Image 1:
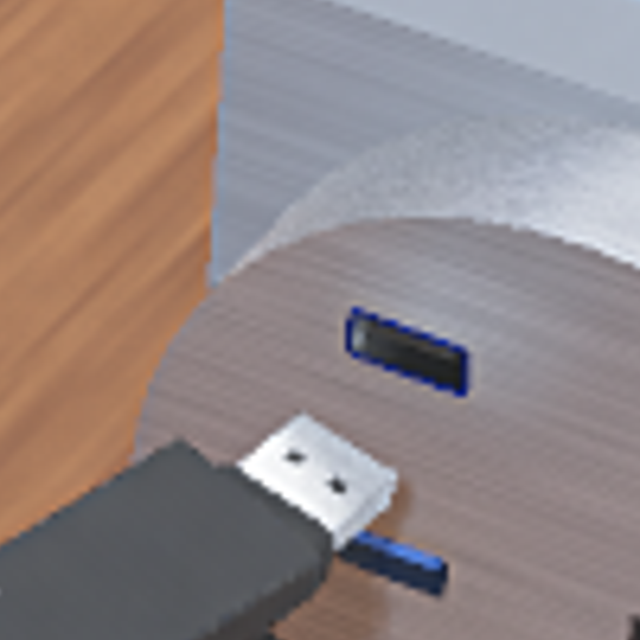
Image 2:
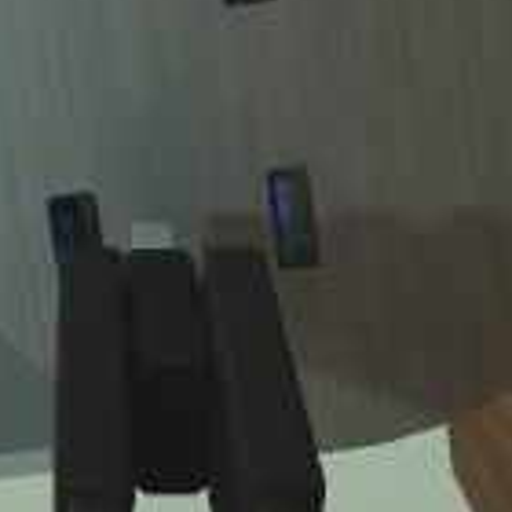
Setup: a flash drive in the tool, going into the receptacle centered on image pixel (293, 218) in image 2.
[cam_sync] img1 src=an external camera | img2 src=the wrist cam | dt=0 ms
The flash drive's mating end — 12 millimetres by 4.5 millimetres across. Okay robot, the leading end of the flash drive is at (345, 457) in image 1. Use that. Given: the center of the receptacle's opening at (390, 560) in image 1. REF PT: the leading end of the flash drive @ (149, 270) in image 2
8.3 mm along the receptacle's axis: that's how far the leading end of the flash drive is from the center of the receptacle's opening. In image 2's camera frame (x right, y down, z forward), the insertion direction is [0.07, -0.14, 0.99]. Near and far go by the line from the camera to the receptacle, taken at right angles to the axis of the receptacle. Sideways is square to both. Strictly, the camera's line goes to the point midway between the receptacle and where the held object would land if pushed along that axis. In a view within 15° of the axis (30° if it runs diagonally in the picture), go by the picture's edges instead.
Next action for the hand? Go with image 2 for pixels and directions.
Swing the flash drive's back end 4° left and 7° toward the top of the picture, pivoting on its tip. Turn it 9° counterclockwise, as seen from its back end. Shift the flash drive 17.3 mm right and 4.8 mm toward the top of the picture. Then push it straight in.
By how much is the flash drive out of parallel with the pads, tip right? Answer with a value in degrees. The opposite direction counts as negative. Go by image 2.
0
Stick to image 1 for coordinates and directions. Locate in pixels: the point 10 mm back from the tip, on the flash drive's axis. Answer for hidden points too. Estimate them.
(286, 509)
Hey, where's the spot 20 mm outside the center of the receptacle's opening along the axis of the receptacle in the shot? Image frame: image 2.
(309, 255)
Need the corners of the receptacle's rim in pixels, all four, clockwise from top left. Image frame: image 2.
(264, 170), (307, 164), (321, 265), (279, 271)
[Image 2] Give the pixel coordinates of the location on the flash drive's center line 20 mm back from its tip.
(159, 342)
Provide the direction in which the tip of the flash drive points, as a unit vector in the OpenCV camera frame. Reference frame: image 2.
[0.00, -0.27, 0.96]
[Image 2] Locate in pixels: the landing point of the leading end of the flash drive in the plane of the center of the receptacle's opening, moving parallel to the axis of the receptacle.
(151, 254)
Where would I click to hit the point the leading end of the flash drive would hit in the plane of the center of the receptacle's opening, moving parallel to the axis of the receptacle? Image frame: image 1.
(384, 414)
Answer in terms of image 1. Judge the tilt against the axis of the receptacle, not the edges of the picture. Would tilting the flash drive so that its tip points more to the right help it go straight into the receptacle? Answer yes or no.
no
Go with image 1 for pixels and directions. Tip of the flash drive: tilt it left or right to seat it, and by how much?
Left by 6°
